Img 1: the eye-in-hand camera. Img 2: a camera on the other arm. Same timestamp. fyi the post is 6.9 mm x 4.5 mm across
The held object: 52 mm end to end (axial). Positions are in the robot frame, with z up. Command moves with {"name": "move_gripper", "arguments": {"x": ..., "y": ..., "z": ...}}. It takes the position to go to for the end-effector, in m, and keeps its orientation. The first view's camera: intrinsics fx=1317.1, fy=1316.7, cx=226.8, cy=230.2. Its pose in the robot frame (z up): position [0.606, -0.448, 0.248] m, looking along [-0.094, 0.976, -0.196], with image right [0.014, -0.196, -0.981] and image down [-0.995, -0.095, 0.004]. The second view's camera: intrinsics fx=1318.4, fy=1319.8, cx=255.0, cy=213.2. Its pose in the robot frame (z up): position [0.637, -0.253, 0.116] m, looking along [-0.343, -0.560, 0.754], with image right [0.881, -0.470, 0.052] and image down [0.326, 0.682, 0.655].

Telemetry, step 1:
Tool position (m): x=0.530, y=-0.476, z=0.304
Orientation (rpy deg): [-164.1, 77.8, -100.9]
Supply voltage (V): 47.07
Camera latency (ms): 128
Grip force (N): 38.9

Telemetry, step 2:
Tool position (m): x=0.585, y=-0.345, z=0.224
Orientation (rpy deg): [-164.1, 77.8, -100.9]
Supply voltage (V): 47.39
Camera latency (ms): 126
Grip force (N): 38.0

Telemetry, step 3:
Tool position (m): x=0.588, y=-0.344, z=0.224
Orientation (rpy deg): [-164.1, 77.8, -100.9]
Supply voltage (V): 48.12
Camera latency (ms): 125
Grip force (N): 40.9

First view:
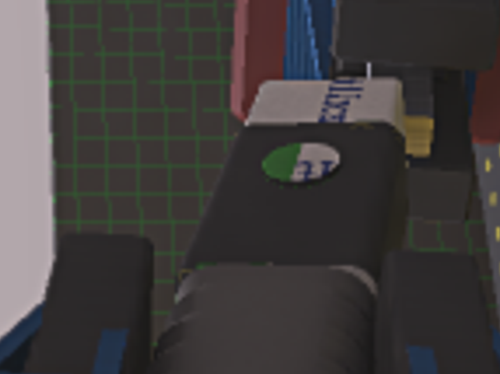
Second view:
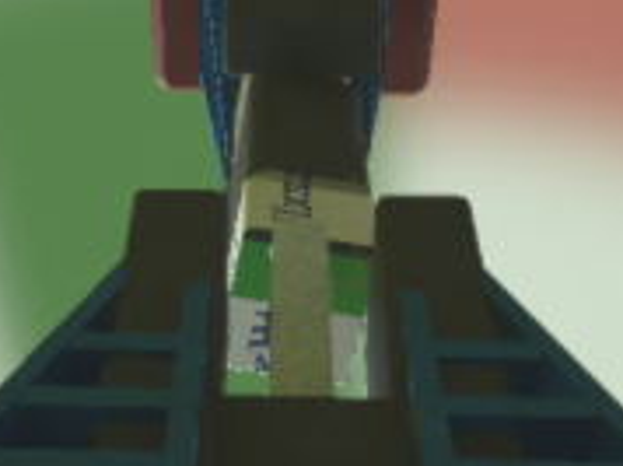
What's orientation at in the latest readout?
[-164.1, 77.8, -100.9]
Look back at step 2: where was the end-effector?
x=0.585, y=-0.345, z=0.224
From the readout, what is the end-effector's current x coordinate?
0.588
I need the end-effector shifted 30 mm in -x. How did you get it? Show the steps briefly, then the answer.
Now at x=0.588, y=-0.344, z=0.224
Move by x=-0.030, y=0.000, z=0.000
x: 0.588 - 0.030 = 0.558
y: -0.344 + 0.000 = -0.344
z: 0.224 + 0.000 = 0.224
Answer: {"name": "move_gripper", "arguments": {"x": 0.558, "y": -0.344, "z": 0.224}}
